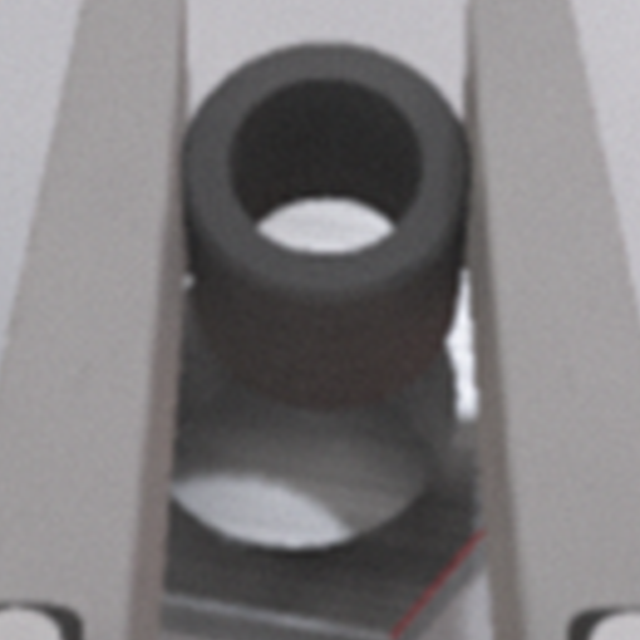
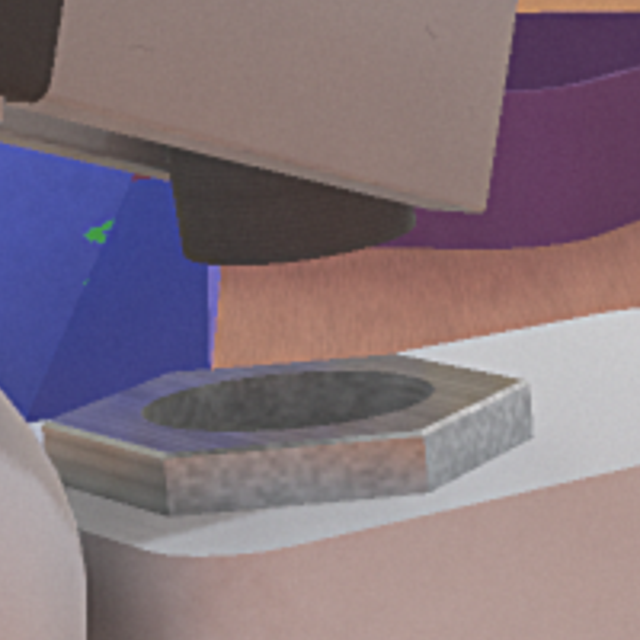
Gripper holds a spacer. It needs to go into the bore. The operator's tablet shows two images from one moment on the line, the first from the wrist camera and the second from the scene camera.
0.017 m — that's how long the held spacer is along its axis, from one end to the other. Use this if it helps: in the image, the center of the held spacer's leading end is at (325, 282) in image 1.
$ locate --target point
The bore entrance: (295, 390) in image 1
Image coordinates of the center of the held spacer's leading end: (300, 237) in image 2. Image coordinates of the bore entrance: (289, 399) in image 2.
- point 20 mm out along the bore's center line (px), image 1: (293, 247)
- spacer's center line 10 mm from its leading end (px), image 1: (325, 215)
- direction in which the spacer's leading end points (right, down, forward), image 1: [0.01, 0.62, 0.78]
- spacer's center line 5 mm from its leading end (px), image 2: (291, 179)
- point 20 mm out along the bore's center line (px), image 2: (267, 166)
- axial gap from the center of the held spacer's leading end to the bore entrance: 14.0 mm
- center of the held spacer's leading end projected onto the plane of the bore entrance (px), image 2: (315, 400)
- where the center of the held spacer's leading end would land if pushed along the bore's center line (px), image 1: (325, 379)
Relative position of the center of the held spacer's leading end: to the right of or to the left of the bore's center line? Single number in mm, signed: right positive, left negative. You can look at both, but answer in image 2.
2.1
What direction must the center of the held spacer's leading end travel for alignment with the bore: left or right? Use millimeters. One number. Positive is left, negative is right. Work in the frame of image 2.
2.1
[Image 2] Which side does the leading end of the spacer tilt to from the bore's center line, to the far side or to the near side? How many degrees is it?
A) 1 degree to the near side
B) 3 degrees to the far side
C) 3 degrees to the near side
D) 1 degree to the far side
B
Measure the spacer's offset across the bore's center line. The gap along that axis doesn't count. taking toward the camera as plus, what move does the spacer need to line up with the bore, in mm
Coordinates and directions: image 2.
-1.1 mm
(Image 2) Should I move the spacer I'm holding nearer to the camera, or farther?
I should move it farther.
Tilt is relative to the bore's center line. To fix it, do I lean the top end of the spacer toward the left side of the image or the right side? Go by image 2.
Right side
